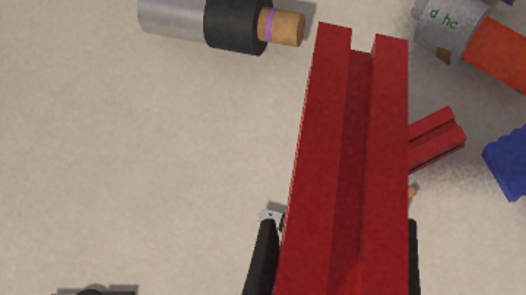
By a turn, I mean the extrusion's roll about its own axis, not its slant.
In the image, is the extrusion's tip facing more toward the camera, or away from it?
Away
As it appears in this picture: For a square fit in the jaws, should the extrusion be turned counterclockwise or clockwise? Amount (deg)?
Counterclockwise, 15°
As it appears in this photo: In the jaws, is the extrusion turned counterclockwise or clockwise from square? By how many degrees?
Clockwise, 15°
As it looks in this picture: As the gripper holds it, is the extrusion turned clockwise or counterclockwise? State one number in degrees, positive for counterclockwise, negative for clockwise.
-15
